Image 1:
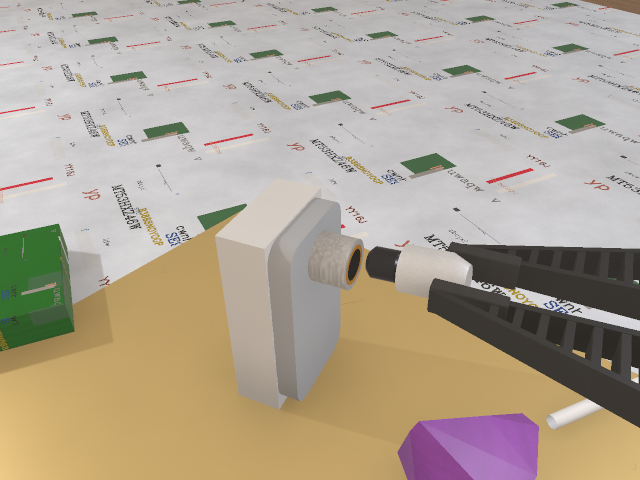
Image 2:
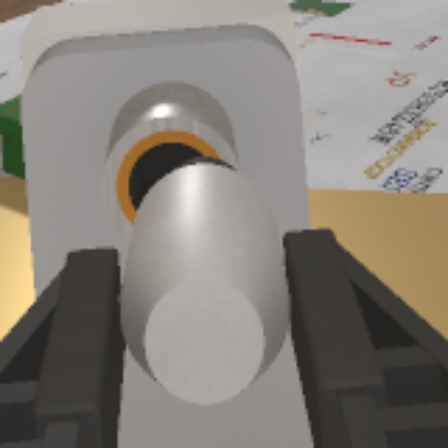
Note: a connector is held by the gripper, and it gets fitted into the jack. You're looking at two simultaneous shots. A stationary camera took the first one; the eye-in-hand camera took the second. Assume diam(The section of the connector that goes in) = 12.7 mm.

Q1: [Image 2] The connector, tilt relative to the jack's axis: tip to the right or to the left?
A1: Right
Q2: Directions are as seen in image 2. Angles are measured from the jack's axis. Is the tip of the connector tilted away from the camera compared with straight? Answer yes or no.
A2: yes
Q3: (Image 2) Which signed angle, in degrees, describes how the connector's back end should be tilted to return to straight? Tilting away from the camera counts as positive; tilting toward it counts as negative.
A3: +5°
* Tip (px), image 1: [369, 261]
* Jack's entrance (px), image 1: [354, 264]
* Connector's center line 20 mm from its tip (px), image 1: [418, 271]
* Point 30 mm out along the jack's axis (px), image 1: [429, 284]
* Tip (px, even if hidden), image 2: [205, 197]
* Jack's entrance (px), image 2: [171, 185]
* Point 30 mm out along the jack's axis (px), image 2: [171, 301]
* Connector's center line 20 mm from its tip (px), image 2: [204, 259]
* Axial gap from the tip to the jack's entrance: 0.5 cm
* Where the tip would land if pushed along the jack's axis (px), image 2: [204, 183]
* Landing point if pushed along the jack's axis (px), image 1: [358, 258]
